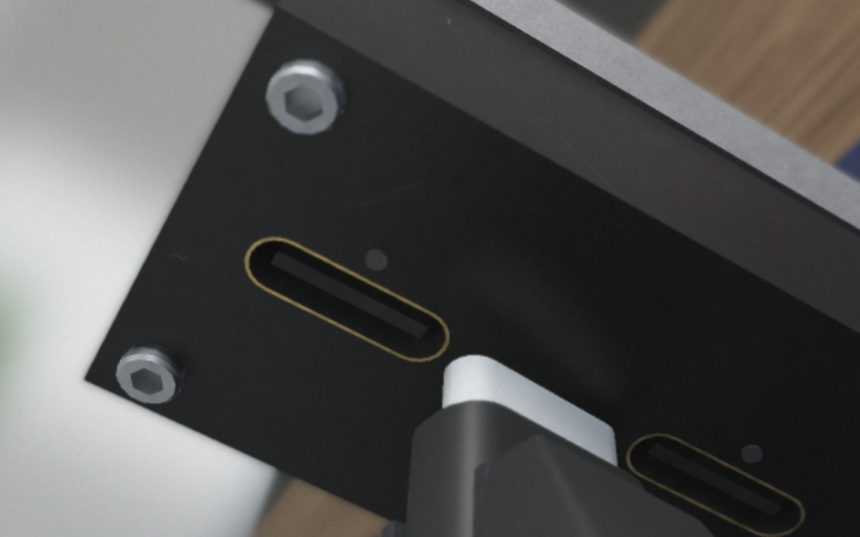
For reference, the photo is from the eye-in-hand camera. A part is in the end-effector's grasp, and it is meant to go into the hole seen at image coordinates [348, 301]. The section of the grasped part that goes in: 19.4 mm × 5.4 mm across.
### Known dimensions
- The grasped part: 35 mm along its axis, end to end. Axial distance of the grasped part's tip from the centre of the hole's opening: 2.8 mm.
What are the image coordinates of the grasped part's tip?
(532, 404)
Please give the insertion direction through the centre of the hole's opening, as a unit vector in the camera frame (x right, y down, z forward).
[0.06, -0.48, 0.88]
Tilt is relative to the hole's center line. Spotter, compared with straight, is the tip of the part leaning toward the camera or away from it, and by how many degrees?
Toward the camera, 10°
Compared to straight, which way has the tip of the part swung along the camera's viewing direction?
Toward the camera
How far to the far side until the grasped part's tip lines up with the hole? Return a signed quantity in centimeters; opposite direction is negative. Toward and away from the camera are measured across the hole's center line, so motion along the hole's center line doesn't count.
-0.58
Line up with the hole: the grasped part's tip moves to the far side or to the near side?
Near side
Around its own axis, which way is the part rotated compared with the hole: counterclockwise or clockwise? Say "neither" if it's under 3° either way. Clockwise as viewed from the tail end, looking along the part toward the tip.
Clockwise
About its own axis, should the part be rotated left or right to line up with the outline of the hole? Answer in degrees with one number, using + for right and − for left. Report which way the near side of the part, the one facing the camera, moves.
-12
